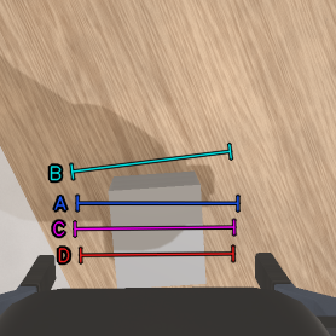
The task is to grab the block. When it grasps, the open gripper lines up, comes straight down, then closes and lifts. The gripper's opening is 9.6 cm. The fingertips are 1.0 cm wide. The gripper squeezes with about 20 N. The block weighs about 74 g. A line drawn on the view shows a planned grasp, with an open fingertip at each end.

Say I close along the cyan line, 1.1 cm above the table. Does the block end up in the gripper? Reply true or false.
false
